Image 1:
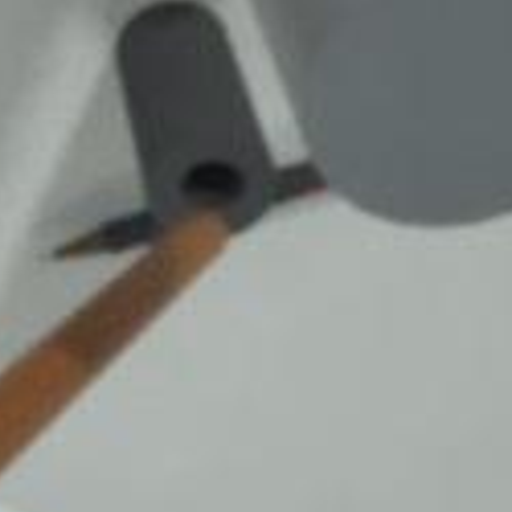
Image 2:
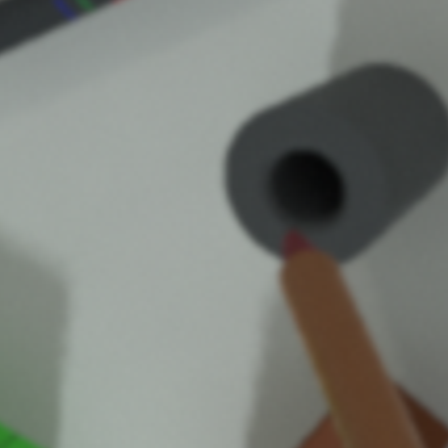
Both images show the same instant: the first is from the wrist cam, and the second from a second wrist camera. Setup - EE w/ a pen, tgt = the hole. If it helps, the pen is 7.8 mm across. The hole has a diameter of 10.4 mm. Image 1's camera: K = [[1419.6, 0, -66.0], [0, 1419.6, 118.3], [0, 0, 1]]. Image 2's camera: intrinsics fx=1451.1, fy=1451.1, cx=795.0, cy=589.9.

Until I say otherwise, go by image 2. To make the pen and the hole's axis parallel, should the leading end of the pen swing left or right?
right
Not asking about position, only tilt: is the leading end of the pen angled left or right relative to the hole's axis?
left
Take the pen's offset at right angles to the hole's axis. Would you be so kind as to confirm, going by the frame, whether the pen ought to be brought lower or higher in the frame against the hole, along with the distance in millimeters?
Higher, 3 mm
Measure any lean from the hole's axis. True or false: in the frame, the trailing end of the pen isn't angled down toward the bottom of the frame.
False
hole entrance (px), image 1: (212, 189)
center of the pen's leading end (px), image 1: (222, 219)
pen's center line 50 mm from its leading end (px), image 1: (126, 306)
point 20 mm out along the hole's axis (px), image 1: (233, 264)
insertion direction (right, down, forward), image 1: [-0.01, -0.54, 0.84]
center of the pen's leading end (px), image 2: (287, 225)
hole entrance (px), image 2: (305, 187)
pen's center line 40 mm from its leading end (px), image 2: (368, 412)
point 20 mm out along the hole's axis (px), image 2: (258, 218)
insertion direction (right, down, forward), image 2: [-0.01, -0.44, 0.90]
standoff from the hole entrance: 1.2 cm
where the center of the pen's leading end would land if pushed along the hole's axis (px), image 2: (313, 207)
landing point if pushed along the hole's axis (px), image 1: (209, 176)
